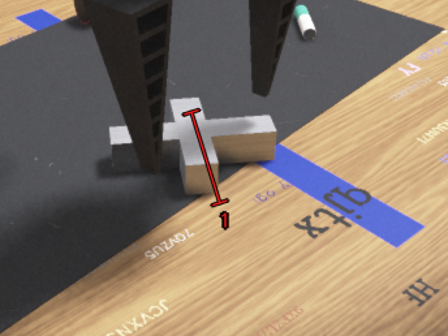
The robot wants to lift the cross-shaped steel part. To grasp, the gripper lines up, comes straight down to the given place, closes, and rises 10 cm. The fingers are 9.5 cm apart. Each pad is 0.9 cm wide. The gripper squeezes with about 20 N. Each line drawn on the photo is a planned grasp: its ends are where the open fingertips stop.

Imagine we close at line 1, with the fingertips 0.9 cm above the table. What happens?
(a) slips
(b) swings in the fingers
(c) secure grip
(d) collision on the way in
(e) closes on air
c
